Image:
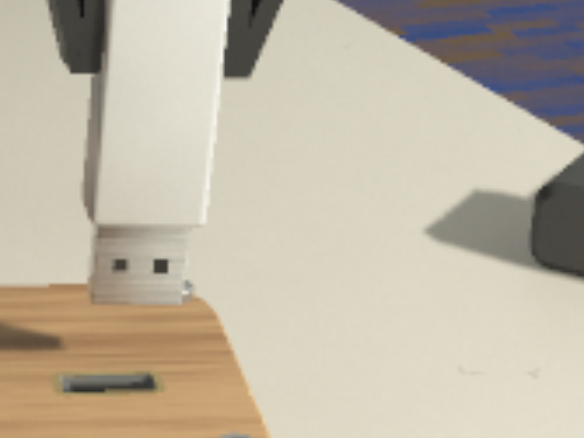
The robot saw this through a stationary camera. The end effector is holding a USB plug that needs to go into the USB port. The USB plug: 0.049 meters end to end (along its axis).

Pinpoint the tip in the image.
(134, 298)
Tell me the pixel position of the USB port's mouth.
(107, 383)
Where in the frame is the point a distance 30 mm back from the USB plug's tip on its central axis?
(155, 81)
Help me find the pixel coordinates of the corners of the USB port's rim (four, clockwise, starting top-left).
(59, 376), (151, 373), (157, 390), (63, 393)
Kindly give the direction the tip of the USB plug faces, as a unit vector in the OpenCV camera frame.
[-0.06, 0.90, 0.42]
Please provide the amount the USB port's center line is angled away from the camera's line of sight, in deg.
64°
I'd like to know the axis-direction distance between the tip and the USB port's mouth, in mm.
10.7 mm
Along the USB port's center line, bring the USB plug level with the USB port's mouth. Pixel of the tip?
(131, 371)
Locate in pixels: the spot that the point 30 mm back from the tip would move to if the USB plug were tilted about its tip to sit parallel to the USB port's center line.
(143, 80)
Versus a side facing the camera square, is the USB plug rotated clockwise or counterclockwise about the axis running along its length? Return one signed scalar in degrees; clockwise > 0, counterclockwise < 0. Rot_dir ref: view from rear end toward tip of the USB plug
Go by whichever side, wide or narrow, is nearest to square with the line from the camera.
-11
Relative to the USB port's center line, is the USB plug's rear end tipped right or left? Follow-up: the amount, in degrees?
right, 3°
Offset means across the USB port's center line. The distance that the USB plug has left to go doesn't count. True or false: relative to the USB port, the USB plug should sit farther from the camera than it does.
False
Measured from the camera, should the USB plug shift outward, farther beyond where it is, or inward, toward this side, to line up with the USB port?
Inward
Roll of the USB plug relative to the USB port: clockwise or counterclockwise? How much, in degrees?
0°
